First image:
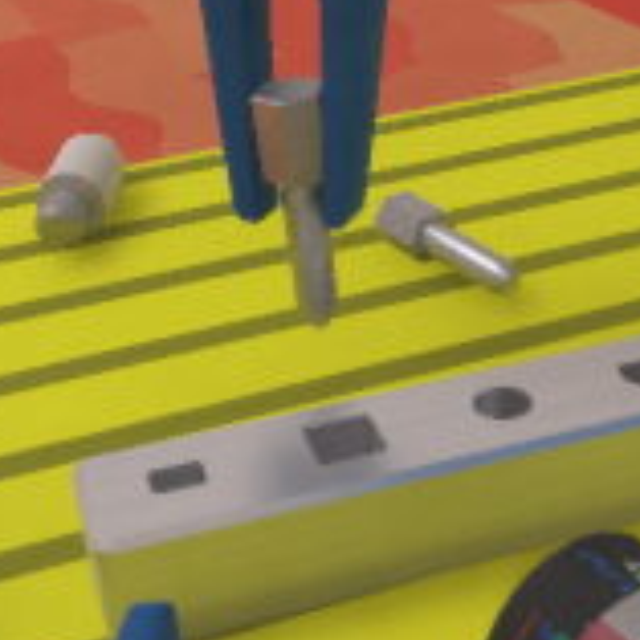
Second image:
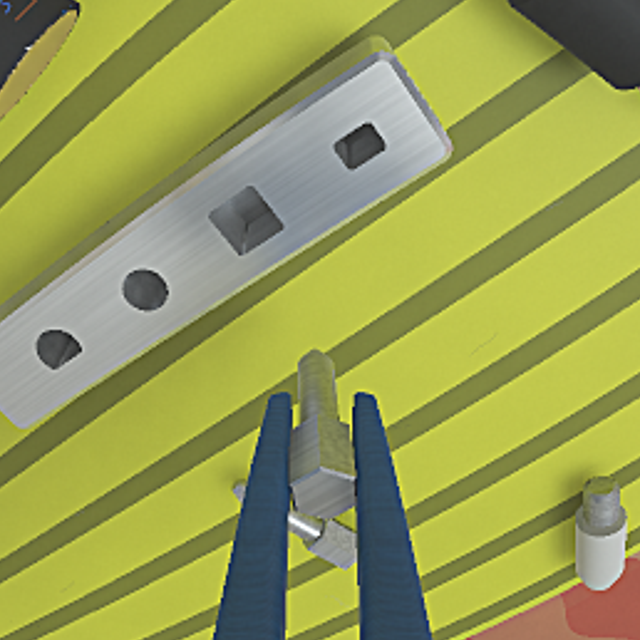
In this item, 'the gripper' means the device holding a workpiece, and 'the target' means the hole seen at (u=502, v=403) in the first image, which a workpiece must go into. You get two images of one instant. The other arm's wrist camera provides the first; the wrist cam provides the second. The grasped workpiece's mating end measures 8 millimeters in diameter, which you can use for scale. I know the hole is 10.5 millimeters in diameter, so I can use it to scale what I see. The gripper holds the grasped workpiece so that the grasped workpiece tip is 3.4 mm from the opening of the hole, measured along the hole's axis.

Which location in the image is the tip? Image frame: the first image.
x=320, y=323
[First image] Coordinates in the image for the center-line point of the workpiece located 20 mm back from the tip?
x=307, y=224
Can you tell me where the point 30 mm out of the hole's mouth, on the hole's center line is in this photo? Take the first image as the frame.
x=500, y=245
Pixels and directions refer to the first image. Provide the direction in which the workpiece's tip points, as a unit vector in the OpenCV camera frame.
[0.08, 0.85, 0.53]
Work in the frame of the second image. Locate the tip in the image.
x=314, y=355
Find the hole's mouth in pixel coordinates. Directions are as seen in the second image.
x=145, y=290
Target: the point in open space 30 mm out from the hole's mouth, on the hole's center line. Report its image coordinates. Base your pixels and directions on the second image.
x=112, y=366
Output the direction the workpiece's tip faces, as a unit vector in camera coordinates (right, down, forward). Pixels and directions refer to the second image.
[-0.05, -0.48, 0.87]
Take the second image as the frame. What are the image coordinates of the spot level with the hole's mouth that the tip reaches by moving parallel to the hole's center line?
x=314, y=347
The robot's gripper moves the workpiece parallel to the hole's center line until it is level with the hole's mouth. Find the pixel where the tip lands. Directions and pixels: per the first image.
x=322, y=340
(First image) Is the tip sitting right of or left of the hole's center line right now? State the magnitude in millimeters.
31 mm left
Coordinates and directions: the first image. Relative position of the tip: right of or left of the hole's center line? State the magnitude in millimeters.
31 mm left
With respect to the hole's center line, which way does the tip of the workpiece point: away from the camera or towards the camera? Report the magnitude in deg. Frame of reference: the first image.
1° towards
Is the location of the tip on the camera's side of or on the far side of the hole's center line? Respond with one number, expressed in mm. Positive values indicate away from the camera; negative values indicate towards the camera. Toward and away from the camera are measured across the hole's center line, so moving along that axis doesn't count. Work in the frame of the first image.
25
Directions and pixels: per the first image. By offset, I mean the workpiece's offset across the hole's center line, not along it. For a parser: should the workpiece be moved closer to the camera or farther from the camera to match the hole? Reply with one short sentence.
It should be moved closer to the camera.
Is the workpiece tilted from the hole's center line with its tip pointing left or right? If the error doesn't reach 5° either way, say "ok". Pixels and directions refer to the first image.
ok
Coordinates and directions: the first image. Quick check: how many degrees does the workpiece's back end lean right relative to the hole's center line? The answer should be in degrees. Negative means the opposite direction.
-3
